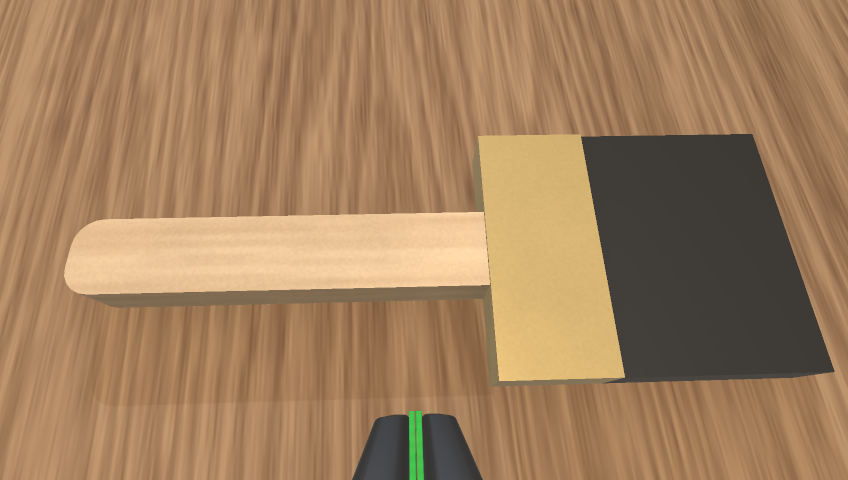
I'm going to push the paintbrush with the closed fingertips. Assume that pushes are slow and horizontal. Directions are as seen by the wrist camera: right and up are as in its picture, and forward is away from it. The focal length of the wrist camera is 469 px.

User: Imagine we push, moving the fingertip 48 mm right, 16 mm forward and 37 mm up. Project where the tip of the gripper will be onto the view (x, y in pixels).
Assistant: [612, 252]

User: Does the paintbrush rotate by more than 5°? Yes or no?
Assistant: Yes
